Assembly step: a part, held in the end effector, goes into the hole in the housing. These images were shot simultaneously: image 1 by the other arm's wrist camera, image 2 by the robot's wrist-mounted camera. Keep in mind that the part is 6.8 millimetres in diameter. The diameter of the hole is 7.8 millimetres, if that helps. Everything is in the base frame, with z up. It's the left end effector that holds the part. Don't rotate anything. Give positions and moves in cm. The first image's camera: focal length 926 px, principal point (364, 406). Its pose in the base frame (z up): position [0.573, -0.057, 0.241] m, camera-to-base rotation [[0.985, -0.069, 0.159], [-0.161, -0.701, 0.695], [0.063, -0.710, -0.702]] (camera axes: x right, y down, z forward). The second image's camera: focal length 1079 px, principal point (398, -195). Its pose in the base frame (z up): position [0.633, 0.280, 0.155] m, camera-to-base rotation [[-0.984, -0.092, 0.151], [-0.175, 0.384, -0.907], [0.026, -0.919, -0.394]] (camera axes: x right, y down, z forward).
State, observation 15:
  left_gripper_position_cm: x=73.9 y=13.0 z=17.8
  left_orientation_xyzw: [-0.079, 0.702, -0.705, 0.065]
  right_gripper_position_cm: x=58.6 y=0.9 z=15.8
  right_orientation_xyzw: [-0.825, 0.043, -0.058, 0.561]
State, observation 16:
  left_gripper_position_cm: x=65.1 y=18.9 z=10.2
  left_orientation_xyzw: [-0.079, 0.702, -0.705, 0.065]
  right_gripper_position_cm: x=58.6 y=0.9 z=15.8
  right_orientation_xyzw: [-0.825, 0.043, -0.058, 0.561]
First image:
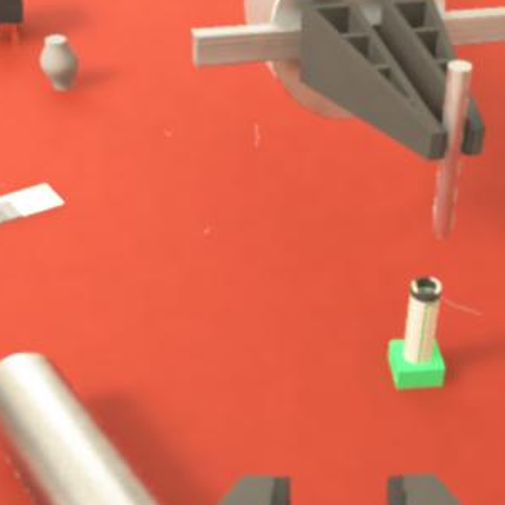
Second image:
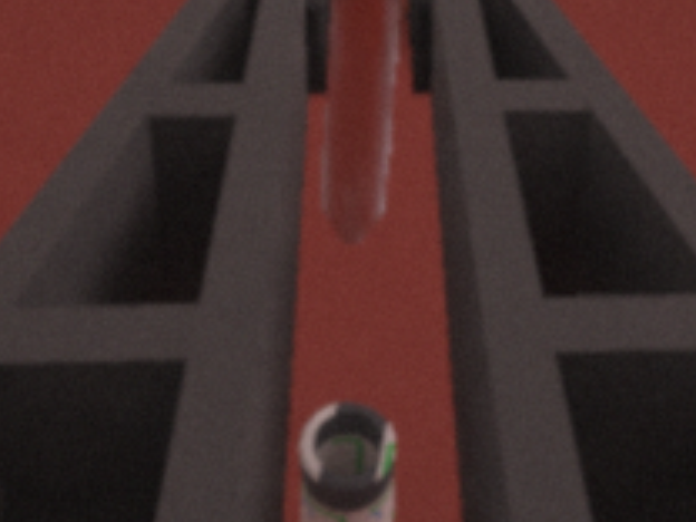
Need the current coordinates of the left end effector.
x=65.1 y=18.9 z=10.2
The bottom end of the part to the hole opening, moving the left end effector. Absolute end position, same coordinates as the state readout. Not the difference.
x=65.0 y=19.5 z=7.7
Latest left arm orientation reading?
[-0.079, 0.702, -0.705, 0.065]
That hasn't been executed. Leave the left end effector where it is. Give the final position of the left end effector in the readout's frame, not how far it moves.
x=65.1 y=18.9 z=10.2
